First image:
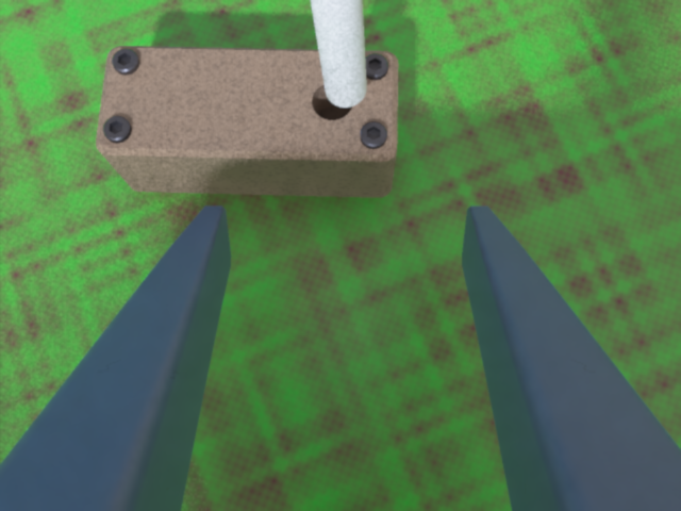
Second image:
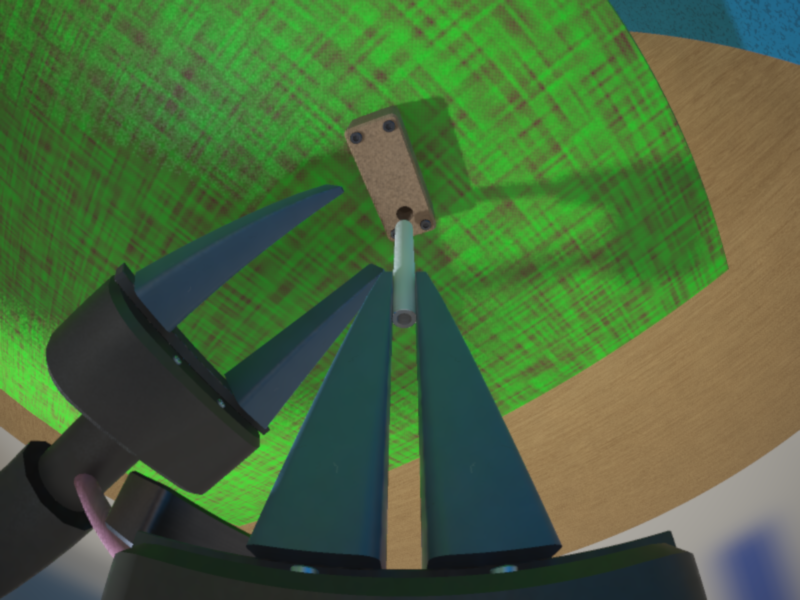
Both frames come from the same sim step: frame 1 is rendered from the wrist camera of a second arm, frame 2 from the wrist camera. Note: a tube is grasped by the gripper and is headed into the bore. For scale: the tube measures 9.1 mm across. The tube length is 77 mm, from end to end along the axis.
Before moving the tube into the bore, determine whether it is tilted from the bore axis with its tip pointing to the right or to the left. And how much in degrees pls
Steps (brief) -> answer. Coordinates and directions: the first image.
Tip at [345, 88]
20 mm back along its center line: [340, 36]
If it were straight, that would be at [344, 37]
The difference has a component of 3.8 px to the left
At about 5.23 px/mm, that's 3.8 / 5.23 = 0.7 mm
Its tail end leans asin(0.7 / 20) = 2° that way, so its tip points to the right
=> Right, 2°
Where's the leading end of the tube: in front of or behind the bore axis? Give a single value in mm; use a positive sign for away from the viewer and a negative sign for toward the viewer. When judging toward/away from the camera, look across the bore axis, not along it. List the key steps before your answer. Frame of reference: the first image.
The first image: tip at [345, 88], bore at [332, 101]
The second image: tip at [404, 227], bore at [404, 213]
Let g be the gap along the axis, d the offset away from the first image's camera, and s the offset to the right in the first image
s ≈ 3.2 mm
In the first image it looks 2.5 mm out along the axis: 0.46 g + 0.89 d - 0.02 s = 2.5
In the second image it looks 7.4 mm out along the axis: 0.43 g - 0.35 d + 0.83 s = 7.4
Solving: g = 9.4 mm, d = -2.0 mm
=> -2.0
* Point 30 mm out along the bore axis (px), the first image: [327, 27]
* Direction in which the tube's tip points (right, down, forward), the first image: [0.05, 0.27, 0.96]
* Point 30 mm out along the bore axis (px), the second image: [405, 240]
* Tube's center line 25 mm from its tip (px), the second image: [404, 250]
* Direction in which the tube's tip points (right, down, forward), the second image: [0.00, -0.59, 0.81]
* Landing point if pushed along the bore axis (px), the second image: [404, 219]
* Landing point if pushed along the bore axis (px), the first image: [346, 108]
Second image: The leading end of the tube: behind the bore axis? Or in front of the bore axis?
Behind
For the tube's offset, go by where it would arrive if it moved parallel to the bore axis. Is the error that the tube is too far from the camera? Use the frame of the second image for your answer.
Yes
